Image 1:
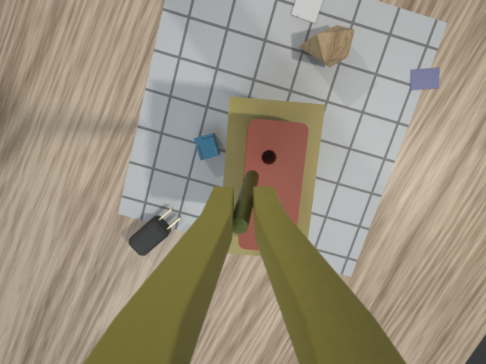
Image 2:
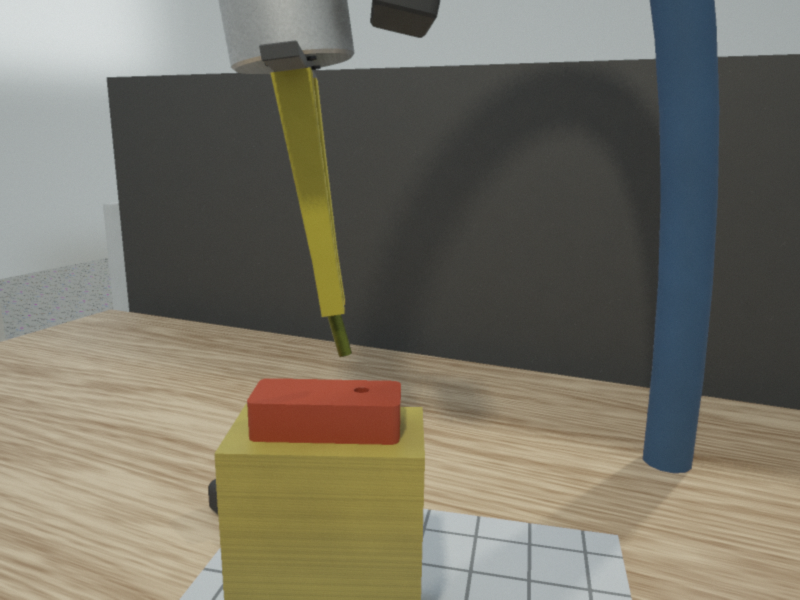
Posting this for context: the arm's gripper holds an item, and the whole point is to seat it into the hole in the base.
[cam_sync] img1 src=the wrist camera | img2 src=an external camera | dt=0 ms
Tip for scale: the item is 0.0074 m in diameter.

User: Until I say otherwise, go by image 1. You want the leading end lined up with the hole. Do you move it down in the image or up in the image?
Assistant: up

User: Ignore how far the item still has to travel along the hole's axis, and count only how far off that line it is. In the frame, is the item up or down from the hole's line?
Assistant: It's down from the line in the frame.

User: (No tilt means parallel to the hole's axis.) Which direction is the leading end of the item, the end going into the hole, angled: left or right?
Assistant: right

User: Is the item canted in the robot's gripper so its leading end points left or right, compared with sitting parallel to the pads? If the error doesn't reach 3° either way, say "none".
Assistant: right

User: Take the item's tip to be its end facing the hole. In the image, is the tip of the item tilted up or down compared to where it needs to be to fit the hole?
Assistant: up

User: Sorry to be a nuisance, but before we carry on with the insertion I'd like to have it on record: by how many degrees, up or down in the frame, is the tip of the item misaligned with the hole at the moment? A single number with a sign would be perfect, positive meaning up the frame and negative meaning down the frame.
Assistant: +15°
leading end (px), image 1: (252, 176)
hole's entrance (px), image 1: (268, 157)
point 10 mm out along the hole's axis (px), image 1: (270, 159)
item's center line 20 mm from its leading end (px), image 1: (247, 194)
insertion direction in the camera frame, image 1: [0.00, -0.19, 0.98]
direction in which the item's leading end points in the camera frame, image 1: [0.14, -0.44, 0.89]
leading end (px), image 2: (345, 355)
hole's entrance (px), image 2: (361, 389)
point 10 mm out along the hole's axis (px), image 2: (361, 371)
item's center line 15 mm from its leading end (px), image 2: (337, 328)
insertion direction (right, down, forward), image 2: [-0.02, 0.97, 0.25]
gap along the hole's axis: 15.9 mm
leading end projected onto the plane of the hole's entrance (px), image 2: (345, 382)
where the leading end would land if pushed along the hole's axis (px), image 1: (251, 172)

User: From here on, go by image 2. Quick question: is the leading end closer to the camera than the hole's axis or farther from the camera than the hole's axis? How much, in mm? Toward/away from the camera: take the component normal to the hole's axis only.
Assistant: 10.0 mm farther
